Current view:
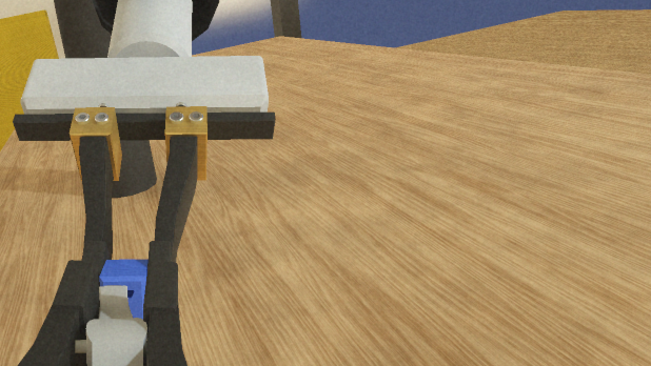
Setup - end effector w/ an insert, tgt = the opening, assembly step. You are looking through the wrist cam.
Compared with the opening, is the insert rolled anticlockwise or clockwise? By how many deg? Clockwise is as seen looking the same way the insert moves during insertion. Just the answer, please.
clockwise, 2°

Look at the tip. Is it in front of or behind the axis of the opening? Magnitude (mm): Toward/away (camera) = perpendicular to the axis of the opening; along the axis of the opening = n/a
in front, 1 mm

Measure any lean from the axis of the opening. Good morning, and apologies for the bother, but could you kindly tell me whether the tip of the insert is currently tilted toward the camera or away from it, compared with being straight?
Away

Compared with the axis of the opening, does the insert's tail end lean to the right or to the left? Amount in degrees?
right, 6°
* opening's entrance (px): [124, 294]
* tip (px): [112, 287]
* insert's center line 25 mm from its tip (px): [114, 310]
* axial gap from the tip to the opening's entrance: 1 mm
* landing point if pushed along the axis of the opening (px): [112, 287]
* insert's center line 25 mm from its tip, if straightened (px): [99, 327]
